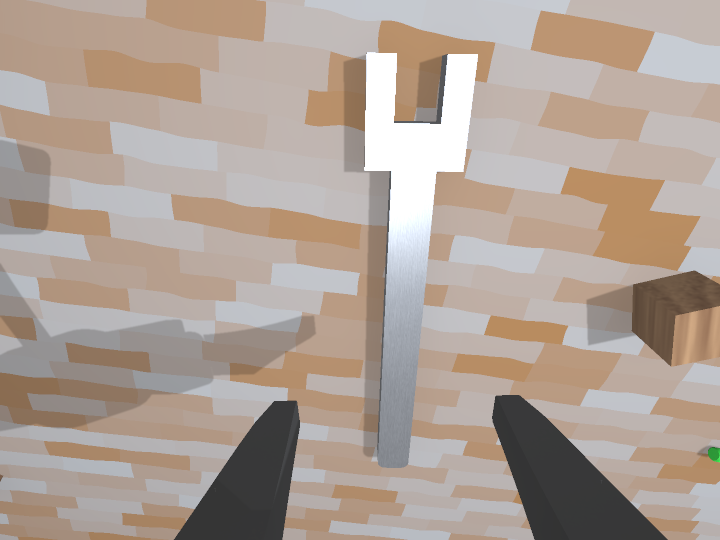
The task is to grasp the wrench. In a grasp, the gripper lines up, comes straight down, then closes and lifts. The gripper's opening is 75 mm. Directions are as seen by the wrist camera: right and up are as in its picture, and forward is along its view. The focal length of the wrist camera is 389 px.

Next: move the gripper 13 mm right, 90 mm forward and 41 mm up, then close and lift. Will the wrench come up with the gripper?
Yes

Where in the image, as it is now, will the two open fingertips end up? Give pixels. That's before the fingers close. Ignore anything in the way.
(343, 291) and (465, 288)

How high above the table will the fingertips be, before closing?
8 mm

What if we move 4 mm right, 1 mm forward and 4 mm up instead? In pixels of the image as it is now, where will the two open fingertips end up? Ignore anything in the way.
(309, 399) and (503, 394)

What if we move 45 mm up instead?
(298, 295) and (493, 289)

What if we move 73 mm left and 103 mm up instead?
(109, 144) and (302, 137)

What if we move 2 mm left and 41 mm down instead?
(292, 518) and (487, 514)
